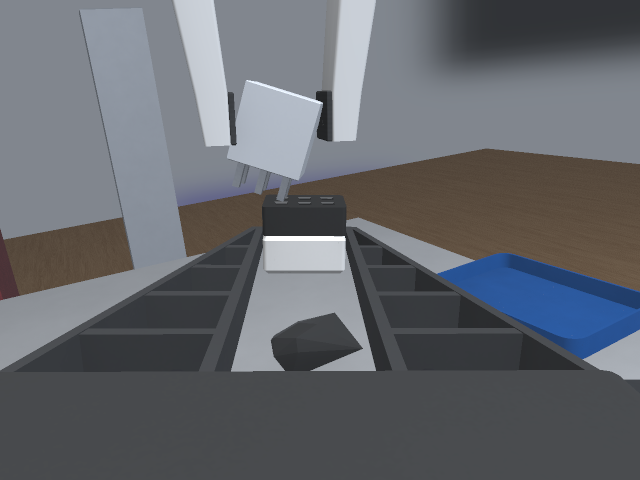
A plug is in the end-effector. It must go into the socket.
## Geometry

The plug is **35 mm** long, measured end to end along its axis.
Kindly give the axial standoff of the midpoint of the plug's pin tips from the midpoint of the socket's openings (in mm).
2.8 mm
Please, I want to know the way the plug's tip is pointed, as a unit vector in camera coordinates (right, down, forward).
[-0.29, 0.92, 0.27]
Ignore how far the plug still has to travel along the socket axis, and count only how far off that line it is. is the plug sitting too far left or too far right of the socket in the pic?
too far left
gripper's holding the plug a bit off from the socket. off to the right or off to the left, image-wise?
to the left
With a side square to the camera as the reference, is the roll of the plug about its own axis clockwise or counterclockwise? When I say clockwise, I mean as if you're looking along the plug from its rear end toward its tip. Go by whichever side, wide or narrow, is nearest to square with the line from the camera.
Clockwise
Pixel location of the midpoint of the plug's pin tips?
(260, 191)
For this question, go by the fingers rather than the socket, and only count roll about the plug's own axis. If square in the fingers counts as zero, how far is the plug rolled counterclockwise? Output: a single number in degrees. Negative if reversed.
-19
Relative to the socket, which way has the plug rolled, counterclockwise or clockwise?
Clockwise
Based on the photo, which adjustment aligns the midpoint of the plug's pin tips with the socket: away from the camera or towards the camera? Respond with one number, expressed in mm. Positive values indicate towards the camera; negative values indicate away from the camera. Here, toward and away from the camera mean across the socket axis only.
+3.5
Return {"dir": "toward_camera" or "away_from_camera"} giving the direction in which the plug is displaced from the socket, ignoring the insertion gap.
{"dir": "away_from_camera"}
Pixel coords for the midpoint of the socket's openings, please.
(304, 200)
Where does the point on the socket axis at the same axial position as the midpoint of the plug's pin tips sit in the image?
(304, 192)
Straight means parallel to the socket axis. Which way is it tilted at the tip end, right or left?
left
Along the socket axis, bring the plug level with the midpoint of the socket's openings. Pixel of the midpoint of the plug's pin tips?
(260, 198)
